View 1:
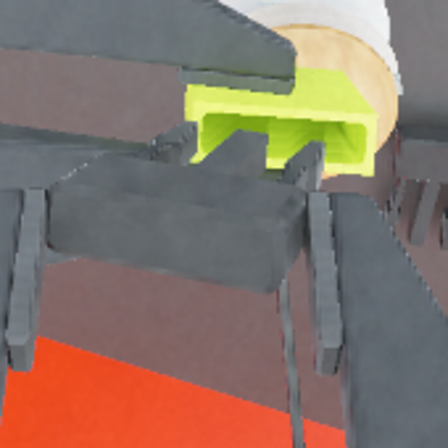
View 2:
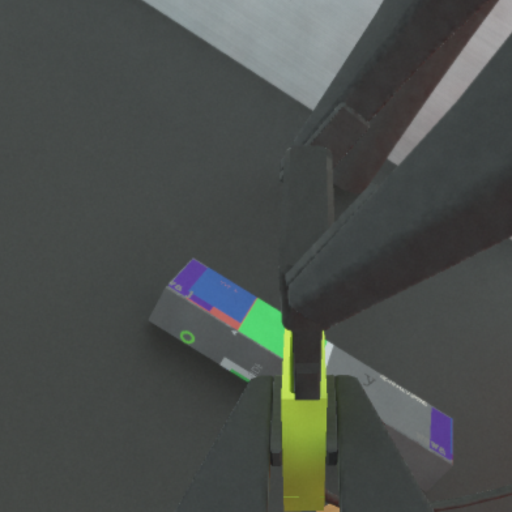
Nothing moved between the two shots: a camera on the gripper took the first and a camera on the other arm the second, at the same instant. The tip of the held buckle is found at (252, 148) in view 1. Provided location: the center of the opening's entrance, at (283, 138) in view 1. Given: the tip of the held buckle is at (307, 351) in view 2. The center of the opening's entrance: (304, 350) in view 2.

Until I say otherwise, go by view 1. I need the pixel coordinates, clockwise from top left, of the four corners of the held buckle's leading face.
(184, 119), (326, 142), (322, 177), (181, 153)
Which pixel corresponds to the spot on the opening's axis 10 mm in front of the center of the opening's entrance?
(291, 156)
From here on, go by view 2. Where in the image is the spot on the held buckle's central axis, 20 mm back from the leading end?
(307, 294)
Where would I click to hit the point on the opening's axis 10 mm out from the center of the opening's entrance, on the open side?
(304, 313)
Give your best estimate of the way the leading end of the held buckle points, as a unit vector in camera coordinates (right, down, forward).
[-0.02, 0.71, 0.71]
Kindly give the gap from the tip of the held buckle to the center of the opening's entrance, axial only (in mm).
4.1
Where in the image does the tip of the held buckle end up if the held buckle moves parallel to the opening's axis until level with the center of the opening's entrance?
(307, 366)
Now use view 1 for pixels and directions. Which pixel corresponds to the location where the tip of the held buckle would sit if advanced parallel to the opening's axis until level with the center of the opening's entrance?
(250, 140)
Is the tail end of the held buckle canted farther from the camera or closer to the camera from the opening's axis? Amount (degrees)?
7.7° closer
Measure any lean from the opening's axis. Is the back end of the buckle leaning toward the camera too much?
Yes
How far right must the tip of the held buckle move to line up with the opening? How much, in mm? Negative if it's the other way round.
4.8
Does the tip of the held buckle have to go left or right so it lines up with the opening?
Right
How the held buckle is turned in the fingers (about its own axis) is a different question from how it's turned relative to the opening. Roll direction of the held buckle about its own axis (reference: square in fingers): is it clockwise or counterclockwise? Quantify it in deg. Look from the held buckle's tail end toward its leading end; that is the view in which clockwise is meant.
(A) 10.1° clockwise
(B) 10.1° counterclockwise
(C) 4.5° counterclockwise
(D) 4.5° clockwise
D
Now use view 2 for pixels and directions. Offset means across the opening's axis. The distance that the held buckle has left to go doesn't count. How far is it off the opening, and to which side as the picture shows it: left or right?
0.7 mm to the right
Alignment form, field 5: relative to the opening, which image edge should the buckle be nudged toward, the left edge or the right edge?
Left edge
